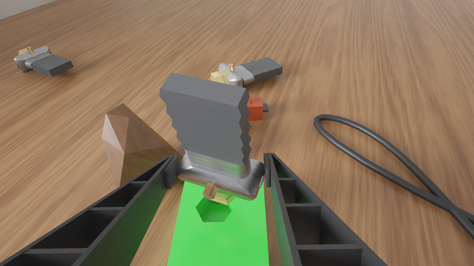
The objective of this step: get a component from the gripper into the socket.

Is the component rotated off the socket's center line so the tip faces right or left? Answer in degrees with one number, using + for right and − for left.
+3
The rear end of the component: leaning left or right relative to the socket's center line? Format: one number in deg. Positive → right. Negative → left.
-3
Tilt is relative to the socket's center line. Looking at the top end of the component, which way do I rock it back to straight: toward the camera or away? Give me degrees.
Away from the camera, 13°
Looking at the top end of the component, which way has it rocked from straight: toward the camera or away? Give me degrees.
Toward the camera, 13°
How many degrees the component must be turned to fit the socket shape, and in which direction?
19° counterclockwise
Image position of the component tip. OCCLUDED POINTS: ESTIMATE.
(224, 187)
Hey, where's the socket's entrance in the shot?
(214, 206)
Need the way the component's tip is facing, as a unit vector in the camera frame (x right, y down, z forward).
[0.04, 0.59, 0.81]
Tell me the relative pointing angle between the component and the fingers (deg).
53°
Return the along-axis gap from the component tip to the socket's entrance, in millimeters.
16 mm
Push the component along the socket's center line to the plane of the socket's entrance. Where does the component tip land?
(226, 206)
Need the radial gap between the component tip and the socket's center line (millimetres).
6 mm
